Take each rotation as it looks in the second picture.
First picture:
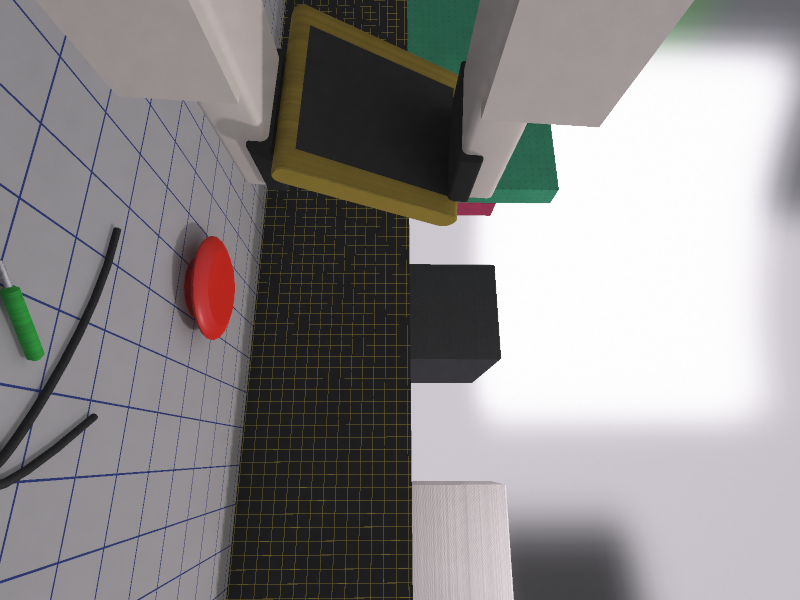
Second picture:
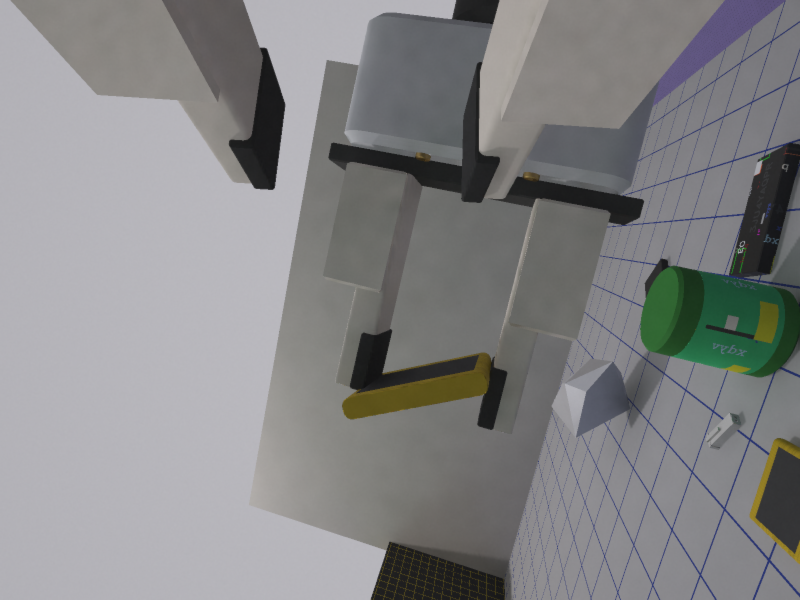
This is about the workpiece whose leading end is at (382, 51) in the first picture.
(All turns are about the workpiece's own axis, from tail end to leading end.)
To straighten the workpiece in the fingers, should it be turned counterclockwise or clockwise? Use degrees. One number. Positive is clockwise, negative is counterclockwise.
27.0
